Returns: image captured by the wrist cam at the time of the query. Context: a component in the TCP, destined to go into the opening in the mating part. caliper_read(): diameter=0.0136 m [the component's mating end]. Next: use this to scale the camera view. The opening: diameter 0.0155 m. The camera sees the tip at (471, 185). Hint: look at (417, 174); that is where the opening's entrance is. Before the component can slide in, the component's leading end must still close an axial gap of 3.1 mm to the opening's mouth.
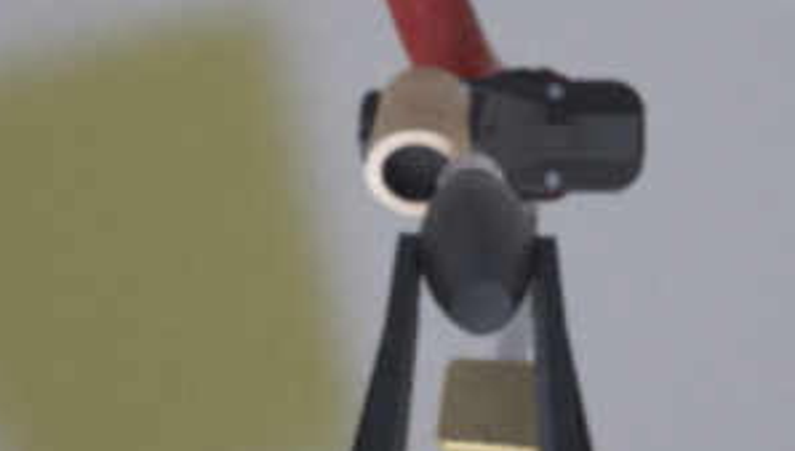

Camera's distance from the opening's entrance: 17.0 cm
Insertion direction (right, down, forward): [0.01, -0.58, 0.82]
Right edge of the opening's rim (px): (455, 177)
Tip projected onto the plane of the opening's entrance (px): (471, 176)
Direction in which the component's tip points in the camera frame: [-0.04, -0.31, 0.95]
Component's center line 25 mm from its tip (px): (475, 232)
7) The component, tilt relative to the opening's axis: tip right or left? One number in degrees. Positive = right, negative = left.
-1
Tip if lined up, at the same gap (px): (416, 183)
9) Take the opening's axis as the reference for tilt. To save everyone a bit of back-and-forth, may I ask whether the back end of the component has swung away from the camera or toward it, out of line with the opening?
Toward
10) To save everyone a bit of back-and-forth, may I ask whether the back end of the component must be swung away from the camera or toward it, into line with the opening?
Away
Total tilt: 18 degrees
